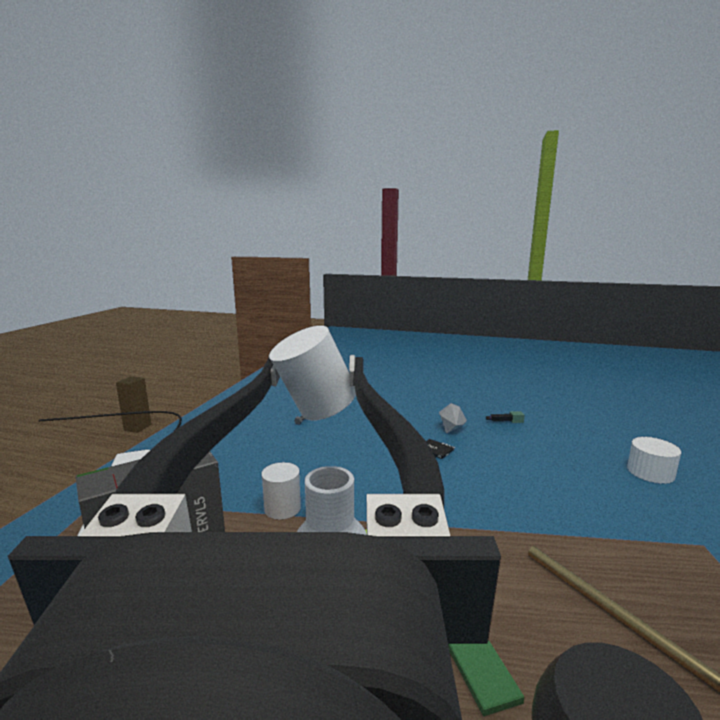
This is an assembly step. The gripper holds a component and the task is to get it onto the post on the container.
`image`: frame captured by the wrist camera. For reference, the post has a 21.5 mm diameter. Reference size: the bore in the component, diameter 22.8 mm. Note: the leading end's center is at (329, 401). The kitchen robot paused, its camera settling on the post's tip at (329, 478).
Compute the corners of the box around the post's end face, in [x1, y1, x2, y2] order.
[305, 466, 352, 491]
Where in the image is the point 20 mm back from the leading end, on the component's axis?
(309, 364)
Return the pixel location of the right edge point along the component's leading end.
(356, 390)
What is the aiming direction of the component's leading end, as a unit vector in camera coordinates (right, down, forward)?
[0.38, 0.83, 0.41]
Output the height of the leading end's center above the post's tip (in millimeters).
31.4
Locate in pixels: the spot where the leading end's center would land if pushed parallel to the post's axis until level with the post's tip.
(330, 464)
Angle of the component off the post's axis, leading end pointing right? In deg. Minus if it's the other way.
23
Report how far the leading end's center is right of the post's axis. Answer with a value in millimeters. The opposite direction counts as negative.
0.7
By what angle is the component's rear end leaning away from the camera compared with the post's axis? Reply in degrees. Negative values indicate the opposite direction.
-8
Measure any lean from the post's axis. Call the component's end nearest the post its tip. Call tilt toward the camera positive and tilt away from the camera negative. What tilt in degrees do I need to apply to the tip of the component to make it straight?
+8°
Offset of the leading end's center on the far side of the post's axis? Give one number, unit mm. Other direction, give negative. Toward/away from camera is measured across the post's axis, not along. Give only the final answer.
12.2
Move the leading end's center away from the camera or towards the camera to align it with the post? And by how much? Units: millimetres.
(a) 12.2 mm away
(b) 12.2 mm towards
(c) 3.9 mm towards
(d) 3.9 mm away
b
